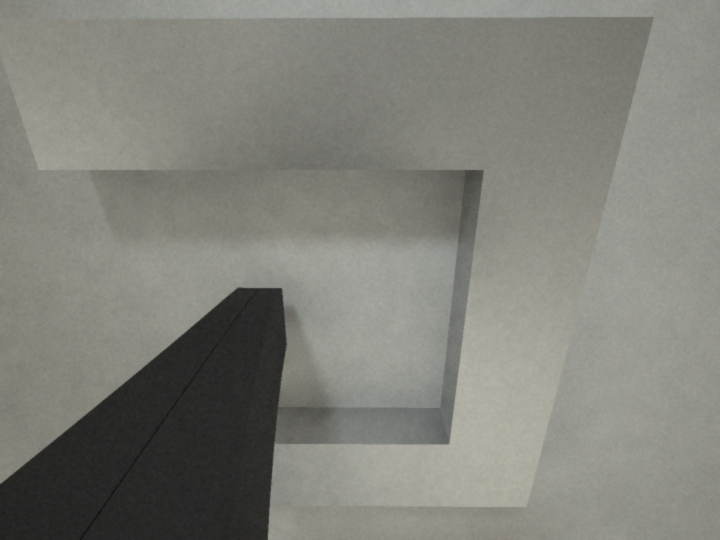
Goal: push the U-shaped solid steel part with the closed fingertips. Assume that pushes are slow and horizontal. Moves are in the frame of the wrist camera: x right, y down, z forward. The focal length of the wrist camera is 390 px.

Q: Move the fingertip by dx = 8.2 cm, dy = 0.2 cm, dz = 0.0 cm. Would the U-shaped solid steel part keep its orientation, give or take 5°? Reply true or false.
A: true
